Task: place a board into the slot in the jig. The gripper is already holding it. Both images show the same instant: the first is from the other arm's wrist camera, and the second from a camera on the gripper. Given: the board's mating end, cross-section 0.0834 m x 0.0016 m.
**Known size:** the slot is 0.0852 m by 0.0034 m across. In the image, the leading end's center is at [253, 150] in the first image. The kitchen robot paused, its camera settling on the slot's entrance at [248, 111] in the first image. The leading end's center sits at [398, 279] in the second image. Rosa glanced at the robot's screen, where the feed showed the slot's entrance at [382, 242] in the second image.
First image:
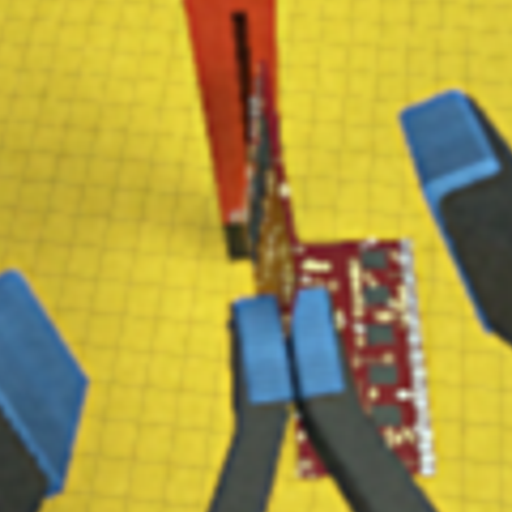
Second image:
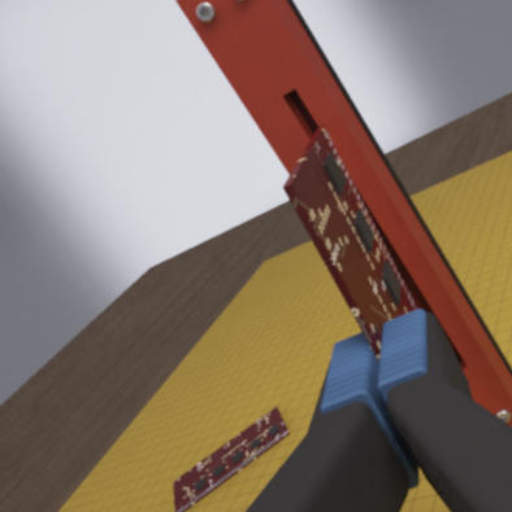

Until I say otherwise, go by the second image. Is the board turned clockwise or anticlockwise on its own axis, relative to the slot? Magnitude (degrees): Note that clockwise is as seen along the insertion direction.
5 deg clockwise

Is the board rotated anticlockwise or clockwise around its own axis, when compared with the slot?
Clockwise

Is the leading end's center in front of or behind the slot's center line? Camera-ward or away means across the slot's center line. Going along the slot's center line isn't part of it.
Behind

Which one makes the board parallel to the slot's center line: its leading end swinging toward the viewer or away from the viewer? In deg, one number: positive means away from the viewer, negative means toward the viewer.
0
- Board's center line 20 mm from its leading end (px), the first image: [265, 228]
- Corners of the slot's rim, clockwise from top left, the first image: [230, 12], [247, 10], [261, 183], [248, 185]
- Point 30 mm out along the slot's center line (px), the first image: [267, 231]
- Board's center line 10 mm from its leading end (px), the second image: [397, 296]
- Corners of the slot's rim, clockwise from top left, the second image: [283, 97], [295, 89], [467, 366], [456, 371]
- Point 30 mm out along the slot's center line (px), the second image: [376, 293]
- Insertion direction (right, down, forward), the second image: [0.00, -0.38, 0.93]
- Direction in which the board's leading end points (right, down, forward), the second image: [0.00, -0.38, 0.93]
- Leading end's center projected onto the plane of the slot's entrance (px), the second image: [399, 269]
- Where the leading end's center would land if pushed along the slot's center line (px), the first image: [249, 128]
